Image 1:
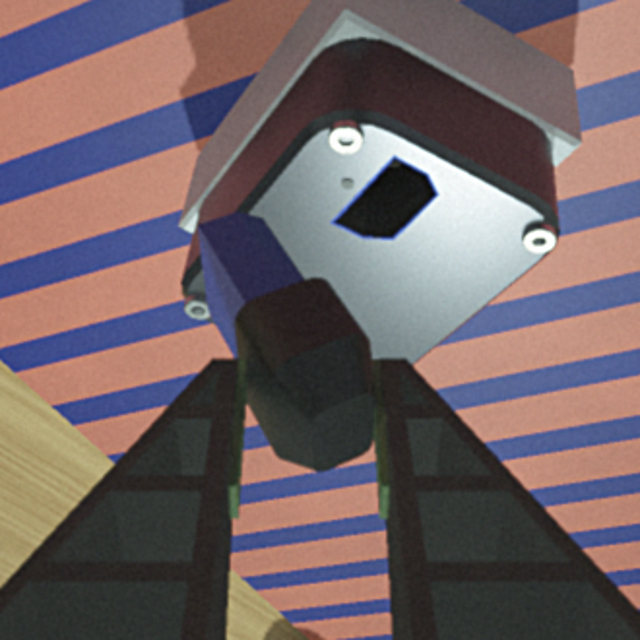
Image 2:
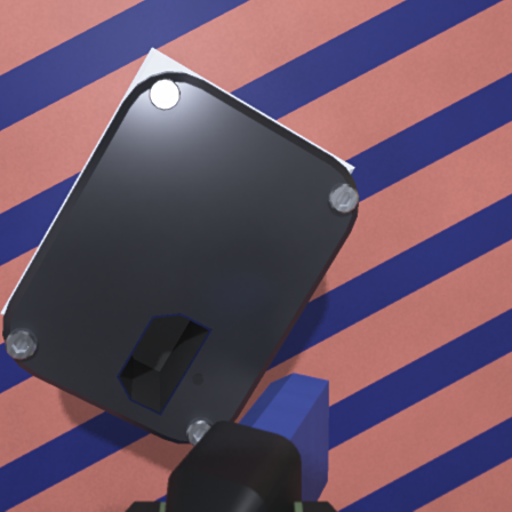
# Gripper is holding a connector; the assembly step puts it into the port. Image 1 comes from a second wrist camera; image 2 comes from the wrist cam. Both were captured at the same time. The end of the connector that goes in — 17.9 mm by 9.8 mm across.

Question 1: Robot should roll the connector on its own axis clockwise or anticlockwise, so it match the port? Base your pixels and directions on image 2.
clockwise
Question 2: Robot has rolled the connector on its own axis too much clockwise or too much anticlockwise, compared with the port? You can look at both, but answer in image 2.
anticlockwise
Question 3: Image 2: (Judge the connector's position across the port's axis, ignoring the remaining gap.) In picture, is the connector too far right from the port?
Yes
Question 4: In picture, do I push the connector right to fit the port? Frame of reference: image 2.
No
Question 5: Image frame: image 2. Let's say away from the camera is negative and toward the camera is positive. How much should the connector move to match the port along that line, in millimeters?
+8.3 mm
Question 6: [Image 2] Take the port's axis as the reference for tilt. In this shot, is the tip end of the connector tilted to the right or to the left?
It's tilted to the right.
